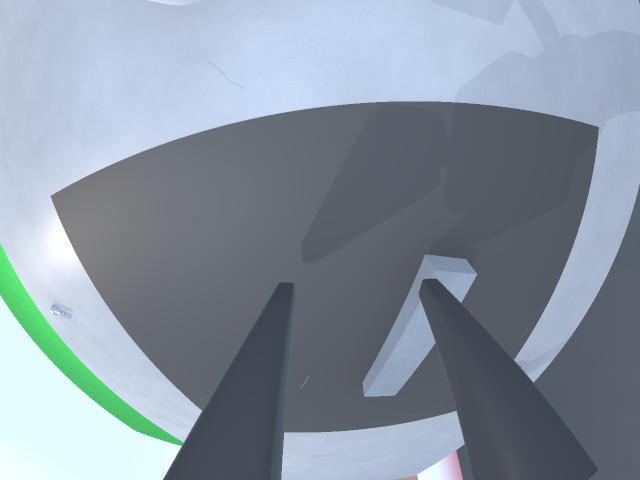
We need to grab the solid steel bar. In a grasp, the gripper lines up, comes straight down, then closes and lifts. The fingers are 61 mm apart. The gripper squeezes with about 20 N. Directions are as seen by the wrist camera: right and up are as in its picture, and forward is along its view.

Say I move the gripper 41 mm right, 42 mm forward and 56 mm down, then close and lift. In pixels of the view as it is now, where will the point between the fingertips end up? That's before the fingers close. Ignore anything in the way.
(405, 353)

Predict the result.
It's held firmly, and lifts cleanly.
